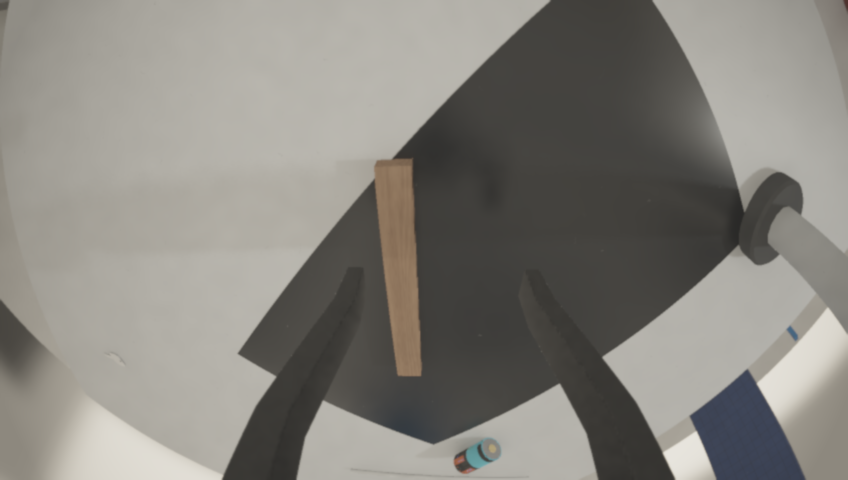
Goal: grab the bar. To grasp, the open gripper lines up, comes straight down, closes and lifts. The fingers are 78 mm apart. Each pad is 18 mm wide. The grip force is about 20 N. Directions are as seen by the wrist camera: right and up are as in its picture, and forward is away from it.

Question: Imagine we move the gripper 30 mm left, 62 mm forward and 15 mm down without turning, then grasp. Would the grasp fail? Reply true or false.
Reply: false

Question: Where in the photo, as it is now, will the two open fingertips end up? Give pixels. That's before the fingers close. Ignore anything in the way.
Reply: (338, 291) and (451, 294)

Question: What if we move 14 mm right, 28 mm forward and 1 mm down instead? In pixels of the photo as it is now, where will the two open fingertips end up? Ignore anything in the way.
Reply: (397, 277) and (529, 278)

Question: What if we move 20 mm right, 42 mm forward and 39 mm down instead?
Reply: (409, 334) and (529, 333)

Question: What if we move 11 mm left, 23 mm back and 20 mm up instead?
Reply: (329, 241) and (512, 244)

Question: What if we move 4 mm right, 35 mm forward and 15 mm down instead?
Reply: (382, 298) and (509, 299)
